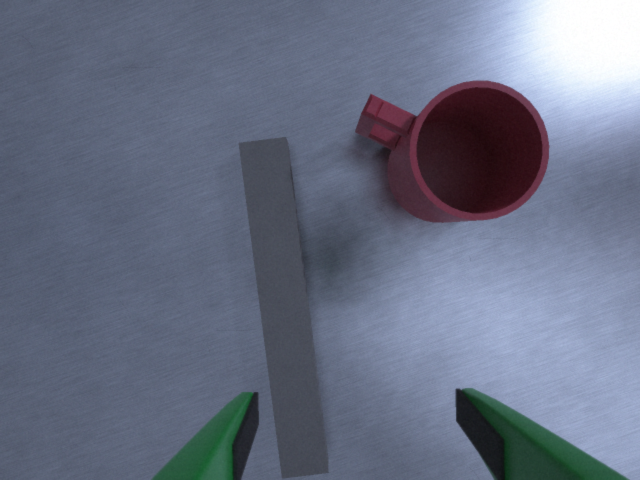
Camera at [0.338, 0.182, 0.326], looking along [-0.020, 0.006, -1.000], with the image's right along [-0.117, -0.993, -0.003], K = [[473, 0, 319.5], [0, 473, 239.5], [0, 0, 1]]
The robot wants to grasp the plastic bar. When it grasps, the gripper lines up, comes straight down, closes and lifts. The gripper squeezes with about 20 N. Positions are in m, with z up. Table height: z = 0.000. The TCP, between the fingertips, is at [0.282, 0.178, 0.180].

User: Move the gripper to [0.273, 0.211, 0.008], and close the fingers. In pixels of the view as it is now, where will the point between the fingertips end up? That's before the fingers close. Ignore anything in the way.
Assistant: [290, 330]

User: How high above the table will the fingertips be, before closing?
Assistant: 0.008 m

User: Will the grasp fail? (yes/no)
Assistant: no

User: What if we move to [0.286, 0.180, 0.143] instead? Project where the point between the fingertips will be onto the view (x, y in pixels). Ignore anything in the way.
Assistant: [342, 361]

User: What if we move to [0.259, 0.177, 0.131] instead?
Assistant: [356, 416]

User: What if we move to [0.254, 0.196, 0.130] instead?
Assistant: [311, 433]

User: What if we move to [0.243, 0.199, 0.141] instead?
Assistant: [307, 473]
